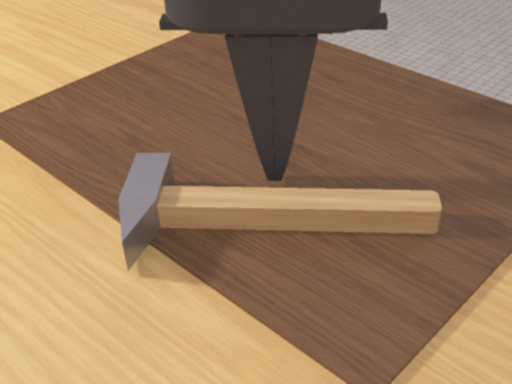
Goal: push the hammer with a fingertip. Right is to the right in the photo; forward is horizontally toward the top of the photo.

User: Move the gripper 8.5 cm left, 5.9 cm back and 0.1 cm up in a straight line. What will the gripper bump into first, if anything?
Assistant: The hammer
